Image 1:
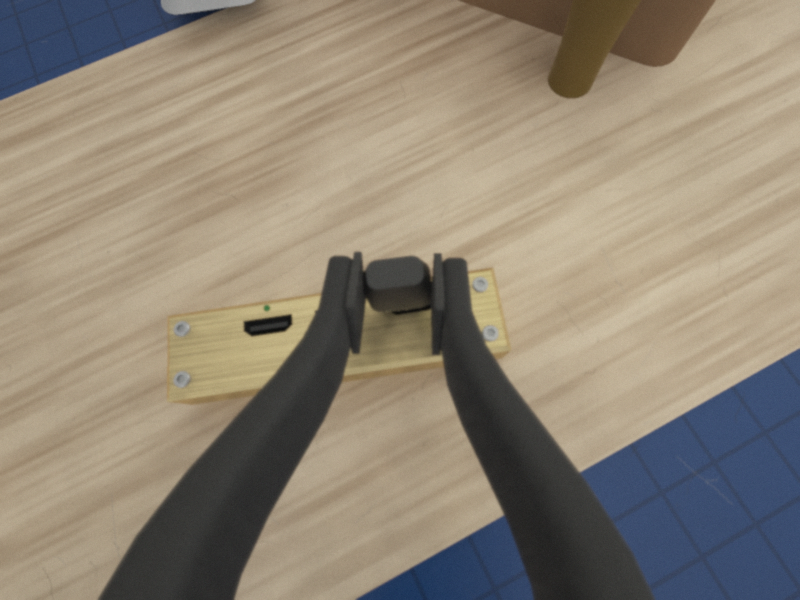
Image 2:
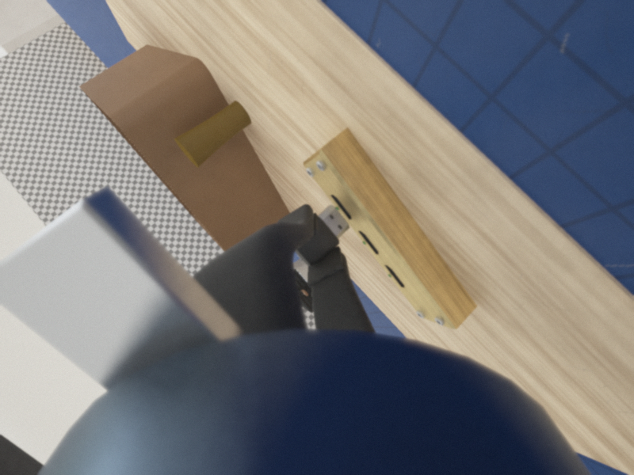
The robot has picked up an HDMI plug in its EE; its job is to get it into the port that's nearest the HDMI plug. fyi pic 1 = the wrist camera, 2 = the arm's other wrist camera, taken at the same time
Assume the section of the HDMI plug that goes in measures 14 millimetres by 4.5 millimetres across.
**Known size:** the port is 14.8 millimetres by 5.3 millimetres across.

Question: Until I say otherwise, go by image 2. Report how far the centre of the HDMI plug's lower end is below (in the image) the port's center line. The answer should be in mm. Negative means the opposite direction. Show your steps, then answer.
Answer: Leading end at (340, 216), port at (341, 207)
Gap along the axis ≈ 3.1 mm
Pushed straight in, it lands at (345, 211)
Its miss has a component of 5.6 px down in the image
Scale that way ≈ 2.17 px/mm
Offset = 5.6 / 2.17 = 2.6 mm
Answer: 2.6
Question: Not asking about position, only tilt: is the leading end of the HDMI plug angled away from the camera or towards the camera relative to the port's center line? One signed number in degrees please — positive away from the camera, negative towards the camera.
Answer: 0
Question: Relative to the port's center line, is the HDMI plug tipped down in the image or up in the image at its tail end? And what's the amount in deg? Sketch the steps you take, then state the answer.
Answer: Leading end at (340, 216)
20 mm back along its center line: (309, 245)
If it were straight, that would be at (308, 244)
The difference has a component of 1.6 px down in the image
At about 2.24 px/mm, that's 1.6 / 2.24 = 0.7 mm
Its tail end leans asin(0.7 / 20) = 2° that way, so its leading end points up in the image
Answer: Down, 2°
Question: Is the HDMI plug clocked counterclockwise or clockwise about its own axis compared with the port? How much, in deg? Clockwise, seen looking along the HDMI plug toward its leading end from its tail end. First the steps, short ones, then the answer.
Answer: Across its leading end, its midline runs from (331, 204) to (349, 227)
Matched to the port, that would run from (330, 204) to (350, 227)
So it's rolled about 2° clockwise
Answer: Clockwise, 2°
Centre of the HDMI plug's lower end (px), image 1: (402, 302)
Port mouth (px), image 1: (411, 304)
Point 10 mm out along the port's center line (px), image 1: (410, 294)
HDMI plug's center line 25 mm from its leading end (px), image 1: (395, 274)
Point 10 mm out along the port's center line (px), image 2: (326, 221)
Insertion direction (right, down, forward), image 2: [0.73, -0.65, 0.23]
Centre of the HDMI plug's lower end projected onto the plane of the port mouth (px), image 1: (402, 305)
